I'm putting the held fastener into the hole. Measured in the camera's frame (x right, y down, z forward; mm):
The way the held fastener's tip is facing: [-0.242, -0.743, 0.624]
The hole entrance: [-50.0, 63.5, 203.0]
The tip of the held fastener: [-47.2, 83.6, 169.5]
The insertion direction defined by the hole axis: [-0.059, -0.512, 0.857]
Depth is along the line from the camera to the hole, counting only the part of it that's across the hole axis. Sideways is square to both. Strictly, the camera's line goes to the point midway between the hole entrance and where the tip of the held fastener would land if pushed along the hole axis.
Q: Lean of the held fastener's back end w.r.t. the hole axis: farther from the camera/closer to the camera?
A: Farther
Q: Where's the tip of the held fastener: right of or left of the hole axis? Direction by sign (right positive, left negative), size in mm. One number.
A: 1
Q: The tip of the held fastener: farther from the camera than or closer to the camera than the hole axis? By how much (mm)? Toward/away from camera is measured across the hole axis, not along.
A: 0 mm
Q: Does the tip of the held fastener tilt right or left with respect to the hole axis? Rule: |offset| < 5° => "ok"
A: Left
